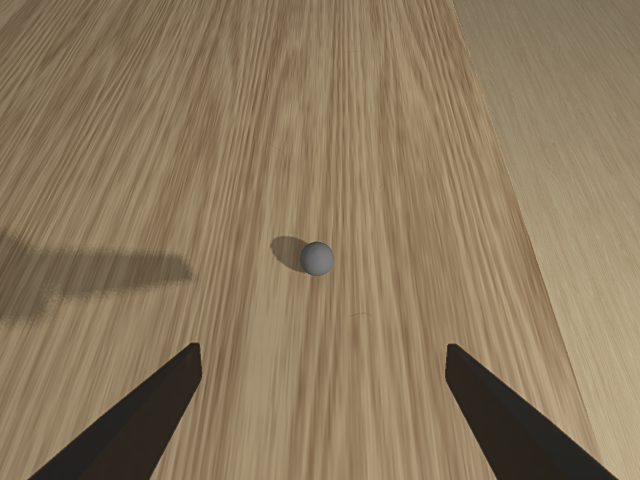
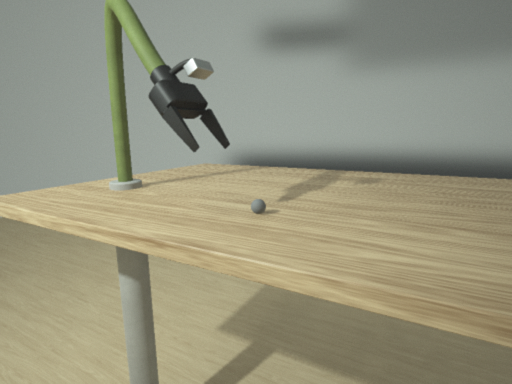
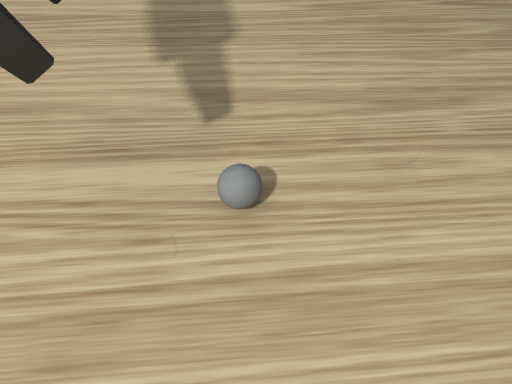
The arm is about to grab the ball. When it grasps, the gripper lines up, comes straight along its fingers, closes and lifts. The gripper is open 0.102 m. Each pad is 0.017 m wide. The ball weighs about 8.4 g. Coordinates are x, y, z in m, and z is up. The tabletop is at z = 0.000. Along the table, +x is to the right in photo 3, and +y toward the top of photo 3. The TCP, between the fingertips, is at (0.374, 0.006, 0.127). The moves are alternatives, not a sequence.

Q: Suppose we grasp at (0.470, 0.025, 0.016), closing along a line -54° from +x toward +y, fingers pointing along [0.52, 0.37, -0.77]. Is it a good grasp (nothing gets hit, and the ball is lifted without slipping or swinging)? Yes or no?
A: Yes

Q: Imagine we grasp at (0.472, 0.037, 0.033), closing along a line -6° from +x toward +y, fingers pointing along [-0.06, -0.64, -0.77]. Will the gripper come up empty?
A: Yes

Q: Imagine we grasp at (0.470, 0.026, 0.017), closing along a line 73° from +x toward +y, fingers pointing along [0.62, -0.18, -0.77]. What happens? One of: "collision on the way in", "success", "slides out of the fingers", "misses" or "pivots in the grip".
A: success

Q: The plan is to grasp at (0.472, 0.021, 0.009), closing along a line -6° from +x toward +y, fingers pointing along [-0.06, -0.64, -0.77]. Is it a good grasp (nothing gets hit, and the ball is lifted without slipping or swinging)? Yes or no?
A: Yes

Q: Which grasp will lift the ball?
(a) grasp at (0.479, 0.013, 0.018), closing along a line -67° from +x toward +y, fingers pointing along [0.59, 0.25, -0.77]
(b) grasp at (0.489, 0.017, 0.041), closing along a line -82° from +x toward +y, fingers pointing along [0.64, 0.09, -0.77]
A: (a)

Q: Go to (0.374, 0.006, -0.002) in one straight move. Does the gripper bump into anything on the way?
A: Yes.
